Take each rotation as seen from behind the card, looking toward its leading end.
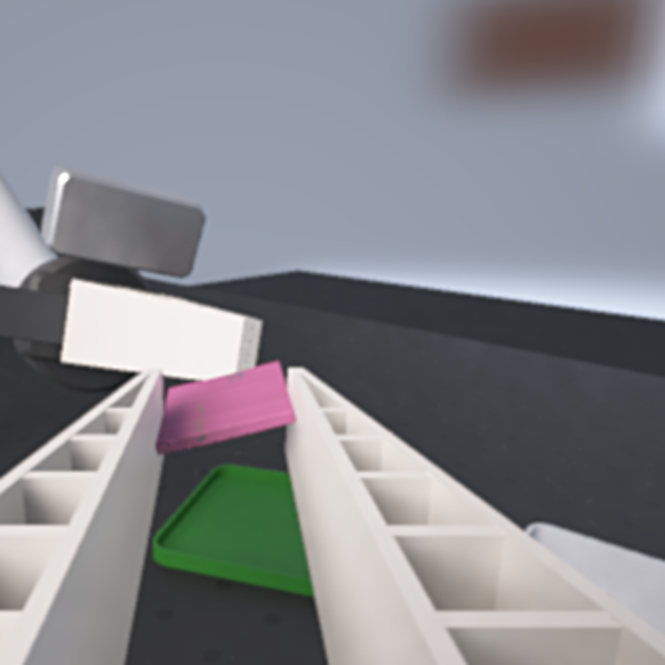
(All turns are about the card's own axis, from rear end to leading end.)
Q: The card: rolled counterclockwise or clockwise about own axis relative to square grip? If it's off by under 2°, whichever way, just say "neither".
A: counterclockwise
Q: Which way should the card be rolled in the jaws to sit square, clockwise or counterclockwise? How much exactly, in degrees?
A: clockwise, 14°
